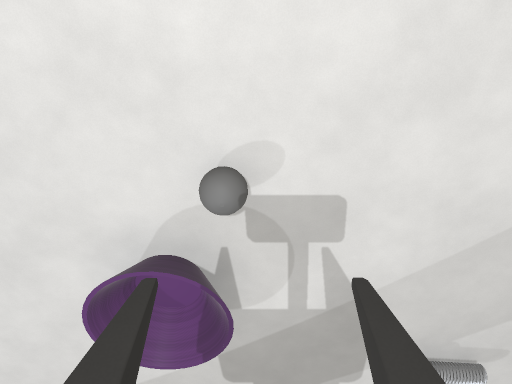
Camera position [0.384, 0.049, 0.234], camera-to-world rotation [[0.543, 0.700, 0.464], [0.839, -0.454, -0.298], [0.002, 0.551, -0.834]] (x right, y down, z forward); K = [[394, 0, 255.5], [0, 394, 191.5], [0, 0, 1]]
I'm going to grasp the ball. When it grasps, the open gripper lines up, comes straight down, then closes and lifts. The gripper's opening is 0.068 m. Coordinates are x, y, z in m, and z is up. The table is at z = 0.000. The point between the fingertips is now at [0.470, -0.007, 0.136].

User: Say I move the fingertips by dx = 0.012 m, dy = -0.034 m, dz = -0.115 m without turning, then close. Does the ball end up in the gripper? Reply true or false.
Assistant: false

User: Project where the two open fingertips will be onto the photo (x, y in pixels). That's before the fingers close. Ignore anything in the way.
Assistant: [166, 179] and [273, 179]

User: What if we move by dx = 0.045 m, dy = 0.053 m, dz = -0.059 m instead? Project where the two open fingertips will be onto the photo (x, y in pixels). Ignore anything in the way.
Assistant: [326, 203] and [466, 203]

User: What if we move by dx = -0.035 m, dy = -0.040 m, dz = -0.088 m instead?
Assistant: [90, 146] and [219, 146]
